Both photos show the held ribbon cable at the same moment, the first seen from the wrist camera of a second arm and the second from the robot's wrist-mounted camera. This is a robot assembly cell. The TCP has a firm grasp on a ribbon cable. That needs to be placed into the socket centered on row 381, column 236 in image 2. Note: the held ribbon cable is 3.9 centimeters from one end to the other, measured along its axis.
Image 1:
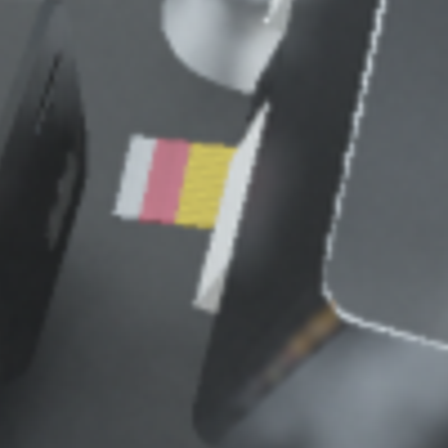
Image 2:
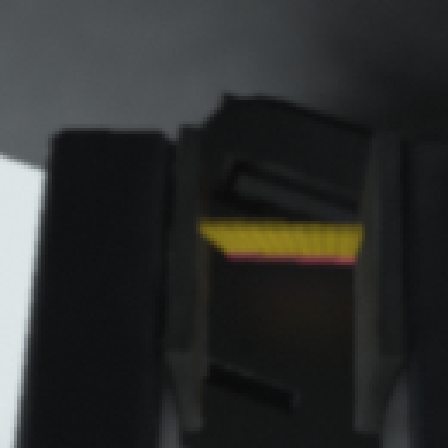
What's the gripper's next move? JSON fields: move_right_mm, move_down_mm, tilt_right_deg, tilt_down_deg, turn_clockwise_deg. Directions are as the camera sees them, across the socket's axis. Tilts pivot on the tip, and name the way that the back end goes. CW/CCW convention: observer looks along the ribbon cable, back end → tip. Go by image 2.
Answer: {"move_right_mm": -7.8, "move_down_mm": 14.3, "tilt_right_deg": -2, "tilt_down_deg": -3, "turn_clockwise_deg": 17}
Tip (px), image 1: x=124, y=176
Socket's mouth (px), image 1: x=47, y=91
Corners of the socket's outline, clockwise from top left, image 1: x=58, y=51, x=60, y=62, x=36, y=132, x=34, y=121
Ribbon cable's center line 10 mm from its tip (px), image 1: x=184, y=183
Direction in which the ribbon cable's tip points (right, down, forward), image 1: [-0.98, -0.09, 0.16]
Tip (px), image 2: x=293, y=256
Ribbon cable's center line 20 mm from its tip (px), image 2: x=286, y=243
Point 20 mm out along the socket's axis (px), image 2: x=215, y=380
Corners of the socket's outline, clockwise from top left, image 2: x=182, y=351, x=297, y=393, x=290, y=411, x=175, y=369
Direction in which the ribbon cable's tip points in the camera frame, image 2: [0.02, 0.08, 1.00]
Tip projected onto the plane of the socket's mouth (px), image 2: x=298, y=266
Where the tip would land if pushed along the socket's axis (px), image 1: x=56, y=170

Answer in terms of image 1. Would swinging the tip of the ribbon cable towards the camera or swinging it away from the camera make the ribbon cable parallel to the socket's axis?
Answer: Towards

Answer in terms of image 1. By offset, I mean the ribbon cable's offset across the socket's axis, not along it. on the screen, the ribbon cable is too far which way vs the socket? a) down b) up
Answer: a

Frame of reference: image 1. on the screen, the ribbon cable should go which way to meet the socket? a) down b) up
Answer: b
